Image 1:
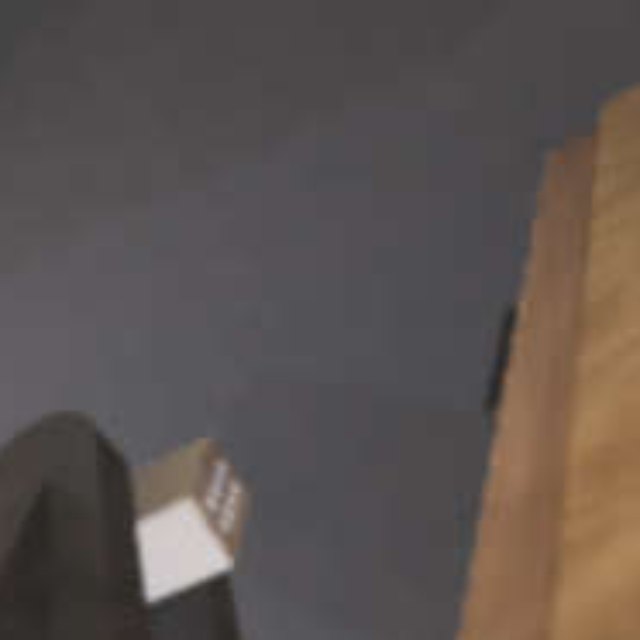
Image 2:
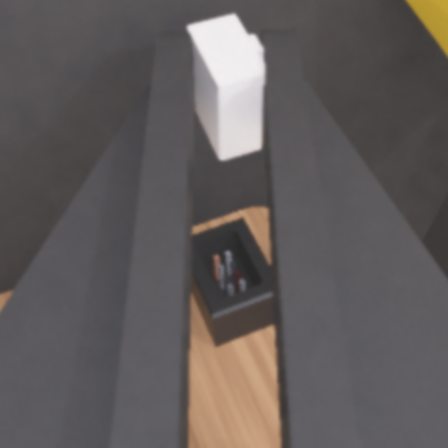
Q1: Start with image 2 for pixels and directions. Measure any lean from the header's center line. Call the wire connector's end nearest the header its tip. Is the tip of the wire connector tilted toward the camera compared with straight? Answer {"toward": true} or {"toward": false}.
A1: {"toward": false}
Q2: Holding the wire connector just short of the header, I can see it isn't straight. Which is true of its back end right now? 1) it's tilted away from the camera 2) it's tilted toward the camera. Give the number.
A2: 2
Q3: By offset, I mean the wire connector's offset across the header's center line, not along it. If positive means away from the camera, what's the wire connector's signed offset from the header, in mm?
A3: +4 mm
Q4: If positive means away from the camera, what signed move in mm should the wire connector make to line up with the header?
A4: -4 mm
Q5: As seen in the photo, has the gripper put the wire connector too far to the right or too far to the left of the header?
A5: It has put it too far to the right.
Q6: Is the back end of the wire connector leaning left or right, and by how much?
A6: Right, 3°
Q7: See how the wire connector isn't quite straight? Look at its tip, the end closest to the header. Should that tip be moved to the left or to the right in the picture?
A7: Right
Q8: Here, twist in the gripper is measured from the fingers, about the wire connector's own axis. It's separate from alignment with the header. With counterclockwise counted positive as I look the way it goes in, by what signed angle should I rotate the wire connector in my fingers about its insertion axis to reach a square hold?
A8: -20°
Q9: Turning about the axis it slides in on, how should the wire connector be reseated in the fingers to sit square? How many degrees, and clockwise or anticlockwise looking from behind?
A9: 20 degrees clockwise
